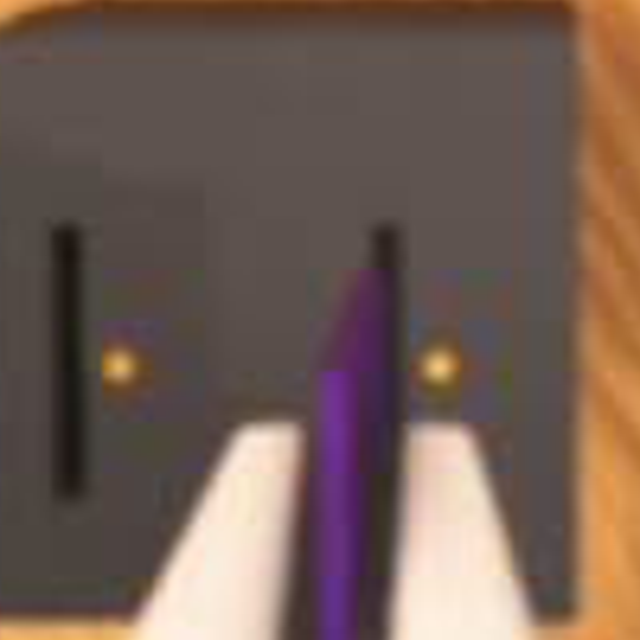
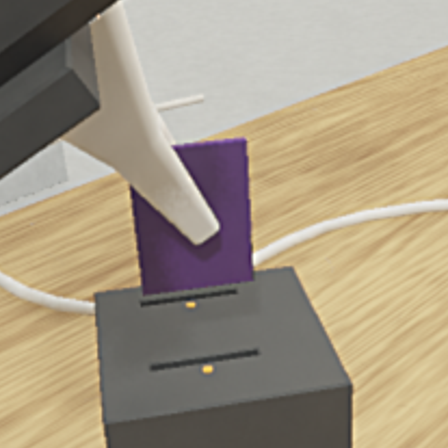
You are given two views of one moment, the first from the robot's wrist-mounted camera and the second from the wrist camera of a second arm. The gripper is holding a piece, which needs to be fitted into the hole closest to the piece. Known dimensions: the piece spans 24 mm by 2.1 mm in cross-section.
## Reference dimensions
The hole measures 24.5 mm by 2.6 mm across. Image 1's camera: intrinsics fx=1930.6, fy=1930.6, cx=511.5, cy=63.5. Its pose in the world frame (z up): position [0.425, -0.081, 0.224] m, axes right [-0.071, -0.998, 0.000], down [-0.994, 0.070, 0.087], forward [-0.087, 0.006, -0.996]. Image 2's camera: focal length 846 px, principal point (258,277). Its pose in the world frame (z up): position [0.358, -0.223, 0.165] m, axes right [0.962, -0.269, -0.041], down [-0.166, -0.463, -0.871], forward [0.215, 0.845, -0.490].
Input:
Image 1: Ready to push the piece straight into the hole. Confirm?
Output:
Yes. It's lined up and straight, so slide it straight in.
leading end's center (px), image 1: (371,423)
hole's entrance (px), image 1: (388,365)
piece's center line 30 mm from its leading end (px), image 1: (336,552)
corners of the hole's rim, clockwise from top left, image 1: (372,228), (402,228), (403,501), (374,501)
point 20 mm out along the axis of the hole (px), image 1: (371,427)
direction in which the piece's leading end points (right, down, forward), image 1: [0.00, -0.09, 1.00]
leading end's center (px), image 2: (198,286)
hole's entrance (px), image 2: (204,358)
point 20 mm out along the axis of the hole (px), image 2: (198,281)
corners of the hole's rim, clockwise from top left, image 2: (149,363), (257,347), (259,354), (150,370)
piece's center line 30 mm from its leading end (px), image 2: (187,154)
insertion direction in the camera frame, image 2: [0.04, 0.87, 0.49]
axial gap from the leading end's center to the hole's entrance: 18.7 mm
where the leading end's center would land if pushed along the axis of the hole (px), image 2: (204,358)
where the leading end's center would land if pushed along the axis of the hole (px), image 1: (386,365)
